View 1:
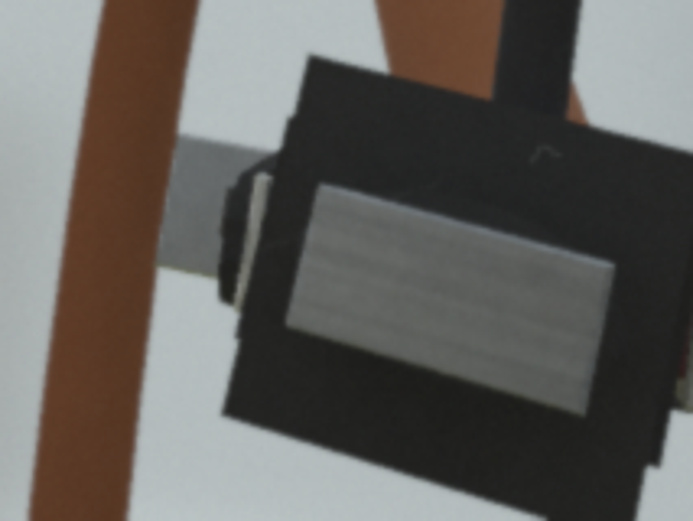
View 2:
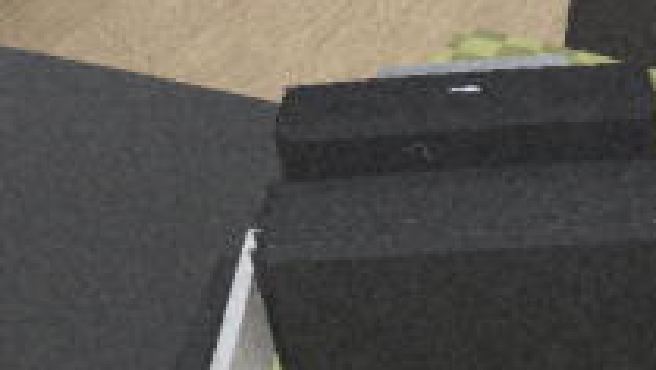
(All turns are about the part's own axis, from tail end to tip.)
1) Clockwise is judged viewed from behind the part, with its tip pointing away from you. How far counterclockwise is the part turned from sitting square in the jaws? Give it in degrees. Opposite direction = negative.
4
